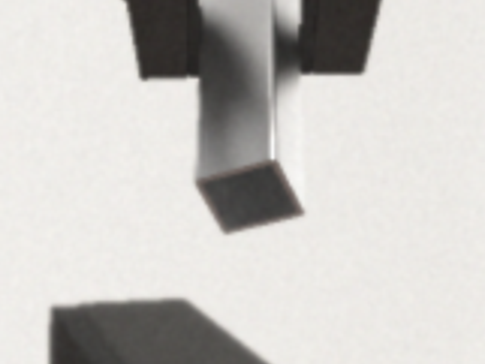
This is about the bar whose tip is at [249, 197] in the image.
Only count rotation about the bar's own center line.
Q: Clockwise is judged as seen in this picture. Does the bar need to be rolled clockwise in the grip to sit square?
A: yes
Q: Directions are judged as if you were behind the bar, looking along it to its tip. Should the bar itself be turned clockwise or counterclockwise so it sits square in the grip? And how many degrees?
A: counterclockwise, 21 deg
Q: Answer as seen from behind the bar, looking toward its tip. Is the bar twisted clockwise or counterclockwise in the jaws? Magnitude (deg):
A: clockwise, 21 deg
